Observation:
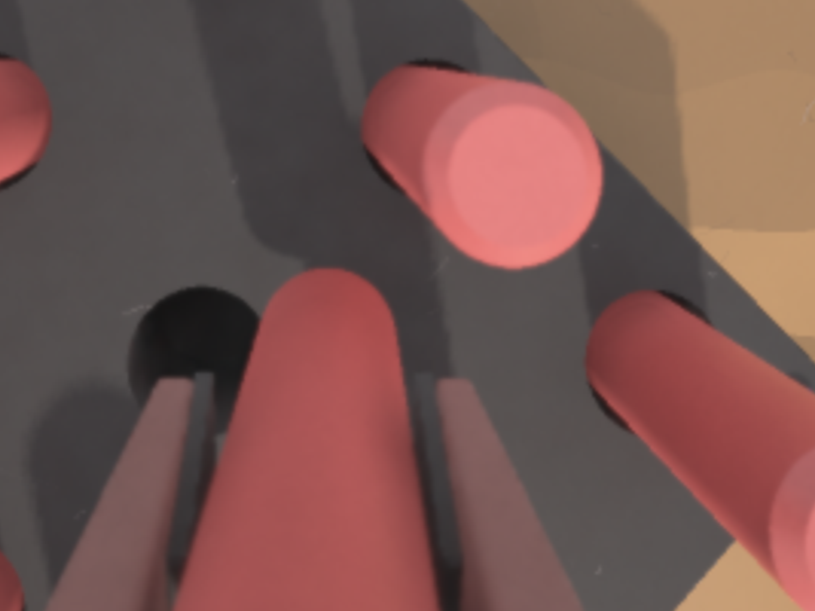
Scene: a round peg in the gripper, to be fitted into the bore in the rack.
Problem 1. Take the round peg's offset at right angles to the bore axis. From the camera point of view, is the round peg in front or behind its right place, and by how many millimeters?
In front, 6.5 mm
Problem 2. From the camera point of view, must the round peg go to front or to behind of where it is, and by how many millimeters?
To behind, 6.5 mm
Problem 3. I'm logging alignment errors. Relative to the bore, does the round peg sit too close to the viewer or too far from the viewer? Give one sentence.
It sits too close to the viewer.
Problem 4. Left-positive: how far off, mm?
-14.6 mm
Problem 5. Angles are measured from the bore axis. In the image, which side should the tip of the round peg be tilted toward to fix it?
Left
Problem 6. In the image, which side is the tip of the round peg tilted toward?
Right
